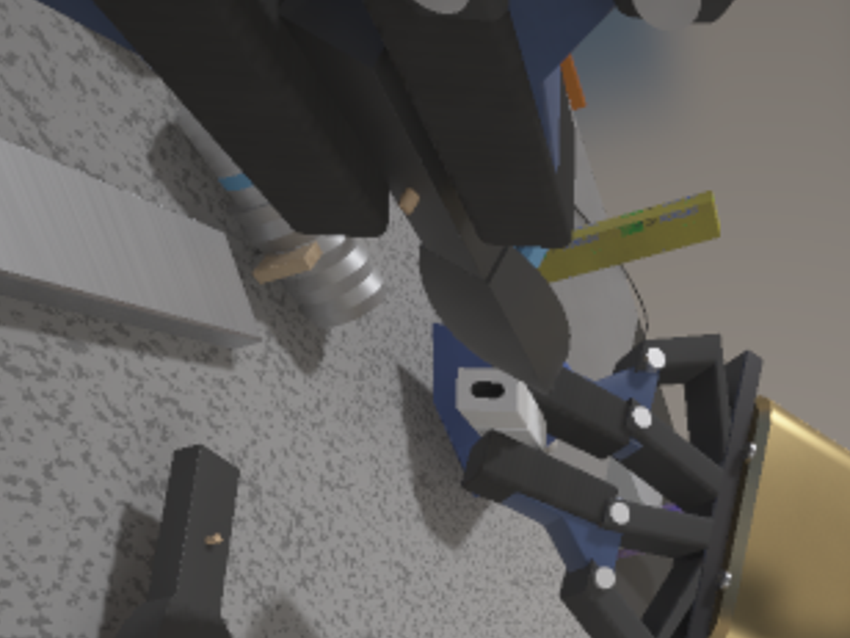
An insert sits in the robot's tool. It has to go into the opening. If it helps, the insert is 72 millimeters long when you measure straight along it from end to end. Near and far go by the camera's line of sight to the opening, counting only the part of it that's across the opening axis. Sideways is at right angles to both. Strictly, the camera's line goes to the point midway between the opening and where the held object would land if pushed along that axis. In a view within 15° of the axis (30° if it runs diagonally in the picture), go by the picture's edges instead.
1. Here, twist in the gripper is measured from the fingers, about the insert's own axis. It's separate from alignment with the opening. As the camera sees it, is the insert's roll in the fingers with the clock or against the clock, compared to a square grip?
with the clock

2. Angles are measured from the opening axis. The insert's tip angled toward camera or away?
away

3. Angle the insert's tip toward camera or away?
toward

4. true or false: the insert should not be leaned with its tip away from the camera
true

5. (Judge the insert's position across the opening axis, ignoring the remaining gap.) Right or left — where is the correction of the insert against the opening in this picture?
Left

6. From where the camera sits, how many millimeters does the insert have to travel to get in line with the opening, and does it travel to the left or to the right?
8.6 mm, to the left

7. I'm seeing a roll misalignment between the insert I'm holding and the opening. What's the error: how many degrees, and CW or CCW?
27° CW

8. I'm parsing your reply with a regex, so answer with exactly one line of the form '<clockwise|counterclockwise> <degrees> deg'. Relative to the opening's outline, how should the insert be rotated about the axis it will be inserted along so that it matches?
counterclockwise 27 deg

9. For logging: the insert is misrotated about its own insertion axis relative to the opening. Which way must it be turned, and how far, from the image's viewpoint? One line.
counterclockwise 27 degrees
